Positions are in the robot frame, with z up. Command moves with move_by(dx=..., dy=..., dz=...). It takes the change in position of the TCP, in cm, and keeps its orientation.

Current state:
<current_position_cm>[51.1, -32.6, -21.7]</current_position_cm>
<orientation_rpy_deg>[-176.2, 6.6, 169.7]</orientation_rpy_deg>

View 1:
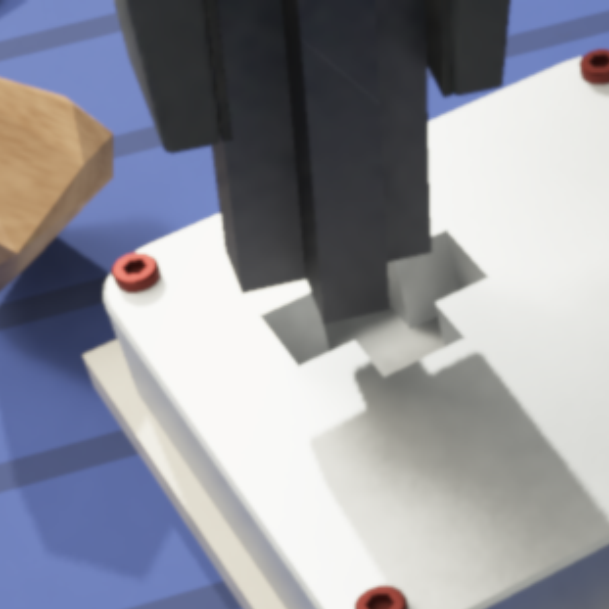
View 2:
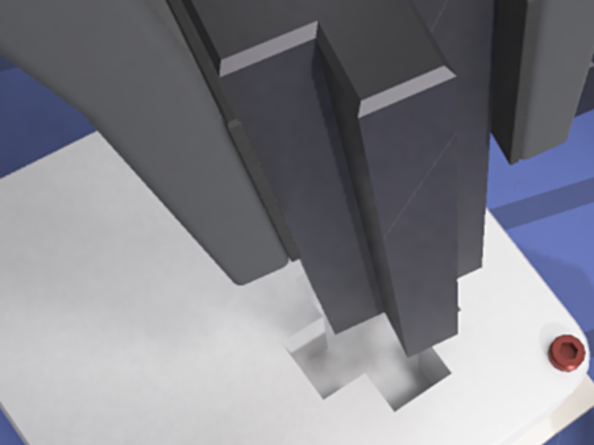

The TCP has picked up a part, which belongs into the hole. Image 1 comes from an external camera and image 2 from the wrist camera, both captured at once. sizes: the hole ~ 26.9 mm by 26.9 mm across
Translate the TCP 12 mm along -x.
move_by(dx=-1.2, dy=0.0, dz=0.0)

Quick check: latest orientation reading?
[-176.2, 6.6, 169.7]
